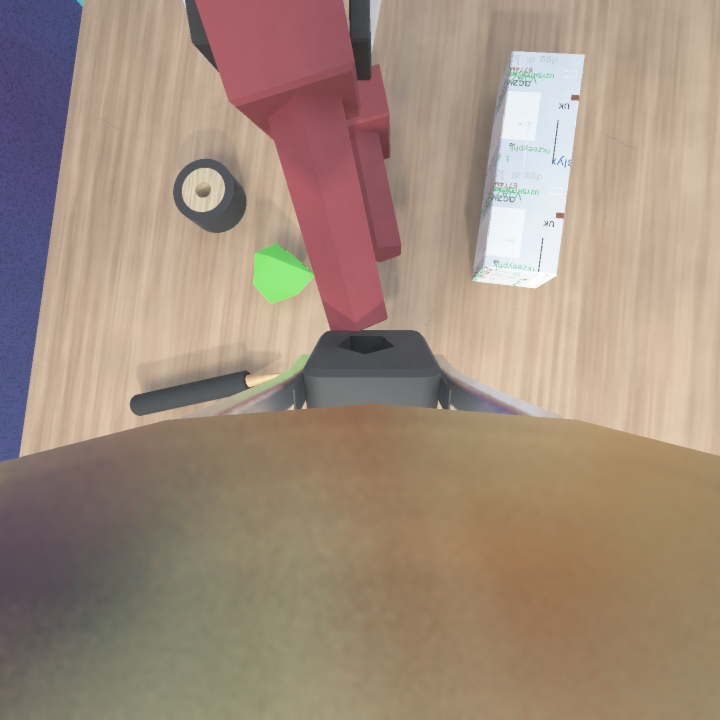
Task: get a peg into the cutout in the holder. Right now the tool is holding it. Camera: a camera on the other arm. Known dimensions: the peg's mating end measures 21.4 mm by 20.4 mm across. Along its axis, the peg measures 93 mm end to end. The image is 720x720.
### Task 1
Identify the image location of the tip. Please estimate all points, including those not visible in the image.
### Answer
(359, 322)
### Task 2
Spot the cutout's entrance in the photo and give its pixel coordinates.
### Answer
(365, 343)
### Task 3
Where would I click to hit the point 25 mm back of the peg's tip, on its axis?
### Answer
(342, 253)
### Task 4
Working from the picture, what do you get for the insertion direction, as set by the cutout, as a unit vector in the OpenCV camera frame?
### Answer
[0.00, 0.92, 0.38]
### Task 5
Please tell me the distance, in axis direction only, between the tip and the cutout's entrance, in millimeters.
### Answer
8.0
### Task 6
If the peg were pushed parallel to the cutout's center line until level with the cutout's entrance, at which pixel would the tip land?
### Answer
(360, 343)
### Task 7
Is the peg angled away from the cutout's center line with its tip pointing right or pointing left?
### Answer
Right
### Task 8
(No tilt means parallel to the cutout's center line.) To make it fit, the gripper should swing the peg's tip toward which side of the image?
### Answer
Left
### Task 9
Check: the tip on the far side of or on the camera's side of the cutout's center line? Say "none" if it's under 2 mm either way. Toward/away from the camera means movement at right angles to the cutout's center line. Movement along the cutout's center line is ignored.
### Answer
none
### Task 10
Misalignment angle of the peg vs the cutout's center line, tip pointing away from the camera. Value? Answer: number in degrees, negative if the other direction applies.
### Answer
+1
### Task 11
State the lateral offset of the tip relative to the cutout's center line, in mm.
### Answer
2.2
